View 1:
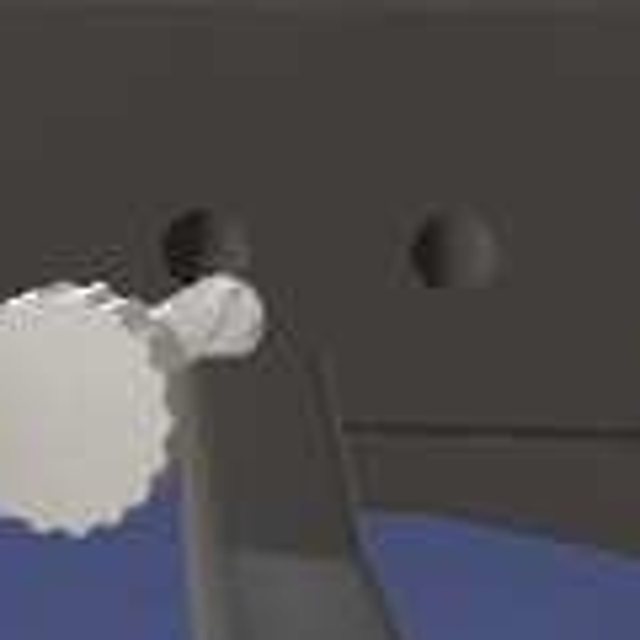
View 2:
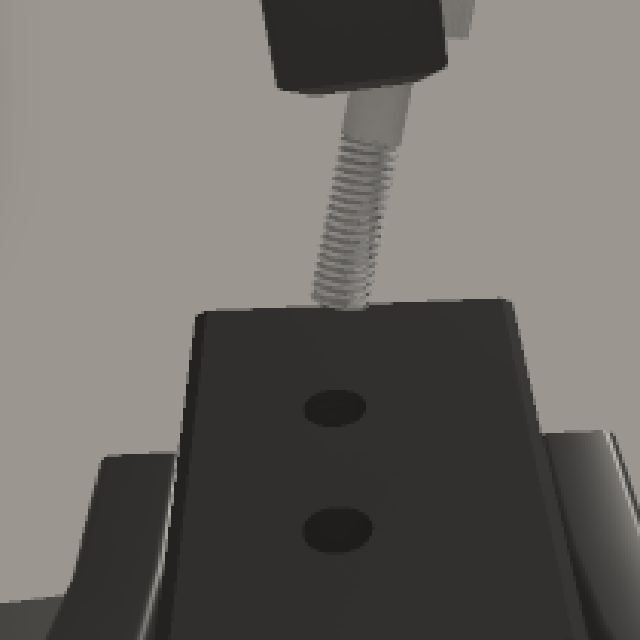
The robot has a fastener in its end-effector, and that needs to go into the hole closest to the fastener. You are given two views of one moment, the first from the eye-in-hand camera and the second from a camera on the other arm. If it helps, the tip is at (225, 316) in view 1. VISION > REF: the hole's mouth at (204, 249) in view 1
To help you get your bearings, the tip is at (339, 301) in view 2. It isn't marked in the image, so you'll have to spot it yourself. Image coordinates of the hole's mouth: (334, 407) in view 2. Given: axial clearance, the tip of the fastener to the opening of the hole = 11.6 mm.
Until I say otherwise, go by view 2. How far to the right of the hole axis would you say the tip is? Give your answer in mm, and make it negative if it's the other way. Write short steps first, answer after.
Tip at (339, 301), hole at (334, 407)
Gap along the axis ≈ 11.6 mm
Pushed straight in, it lands at (342, 421)
Its miss has a component of 8.0 px right
Scale that way ≈ 11.98 px/mm
Offset = 8.0 / 11.98 = 0.7 mm
Final answer: 0.7

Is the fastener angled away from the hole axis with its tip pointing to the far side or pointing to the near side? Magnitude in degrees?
15° to the near side

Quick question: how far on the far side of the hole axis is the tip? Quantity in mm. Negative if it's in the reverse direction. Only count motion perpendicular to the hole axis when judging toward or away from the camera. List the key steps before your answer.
View 2: tip at (339, 301), hole at (334, 407)
View 1: tip at (225, 316), hole at (204, 249)
Let g be the gap along the axis, d the offset away from view 2's camera, and s the offset to the right in view 2
s ≈ 0.7 mm
In view 2 it looks 8.3 mm out along the axis: 0.82 g + 0.57 d = 8.3
In view 1 it looks 1.8 mm across the axis (right is positive): -0.99 d - 0.16 s = 1.8
Solving: g = 11.5 mm, d = -1.9 mm
Final answer: -1.9

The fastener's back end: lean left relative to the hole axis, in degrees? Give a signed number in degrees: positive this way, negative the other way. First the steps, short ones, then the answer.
Tip at (339, 301)
10 mm back along its center line: (362, 181)
If it were straight, that would be at (335, 190)
The difference has a component of 27.6 px right
At about 12.72 px/mm, that's 27.6 / 12.72 = 2.2 mm
Its back end leans asin(2.2 / 10) = 13° that way, so its tip points left
Final answer: -13
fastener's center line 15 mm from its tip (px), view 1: (138, 367)
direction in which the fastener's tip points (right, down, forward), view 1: [0.31, 0.01, 0.95]
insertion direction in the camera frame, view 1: [0.05, -0.21, 0.98]
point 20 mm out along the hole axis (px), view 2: (327, 197)
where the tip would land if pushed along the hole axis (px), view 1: (236, 239)
